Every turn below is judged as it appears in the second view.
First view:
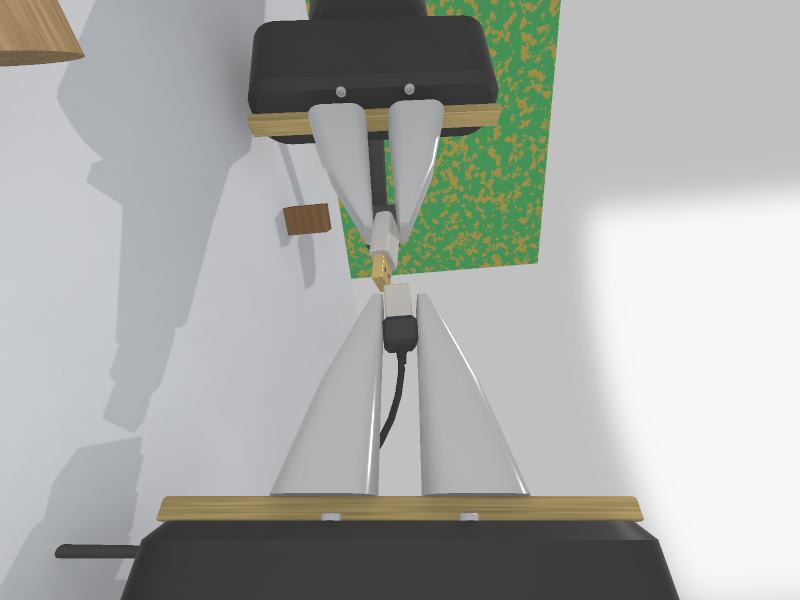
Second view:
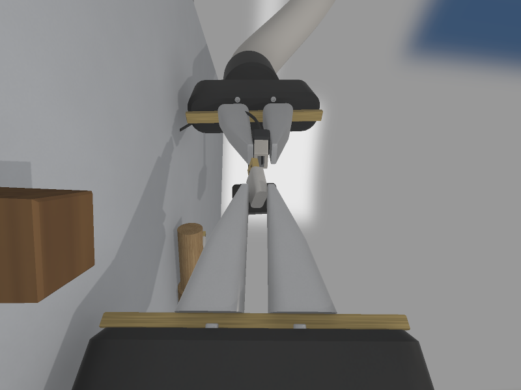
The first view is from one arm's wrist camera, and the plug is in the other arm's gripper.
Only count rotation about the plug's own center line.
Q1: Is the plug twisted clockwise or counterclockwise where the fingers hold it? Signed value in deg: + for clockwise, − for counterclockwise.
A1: 16
